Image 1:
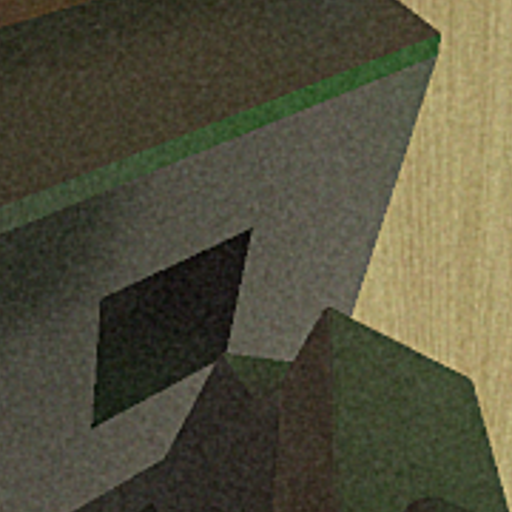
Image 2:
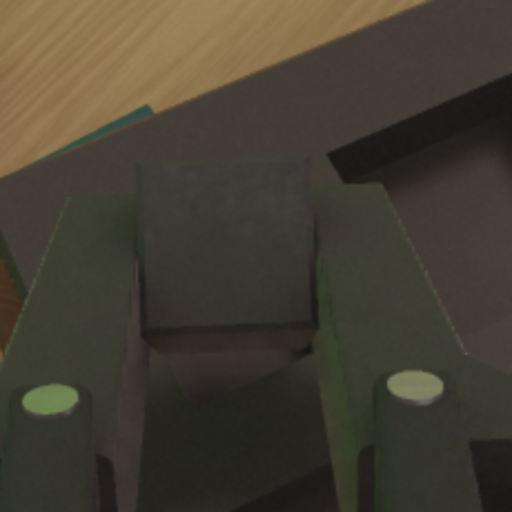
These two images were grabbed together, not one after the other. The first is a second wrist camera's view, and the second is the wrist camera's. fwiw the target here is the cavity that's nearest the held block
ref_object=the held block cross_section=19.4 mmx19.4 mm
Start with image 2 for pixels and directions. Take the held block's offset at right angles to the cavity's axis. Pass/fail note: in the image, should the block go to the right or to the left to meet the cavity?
To the left
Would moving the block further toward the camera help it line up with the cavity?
No
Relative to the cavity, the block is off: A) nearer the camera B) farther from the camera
A
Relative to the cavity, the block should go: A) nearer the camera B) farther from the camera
B
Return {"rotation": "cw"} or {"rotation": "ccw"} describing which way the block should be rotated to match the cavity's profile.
{"rotation": "ccw"}
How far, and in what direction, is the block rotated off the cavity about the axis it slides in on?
24.0 degrees clockwise
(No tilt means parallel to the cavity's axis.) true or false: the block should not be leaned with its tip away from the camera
true
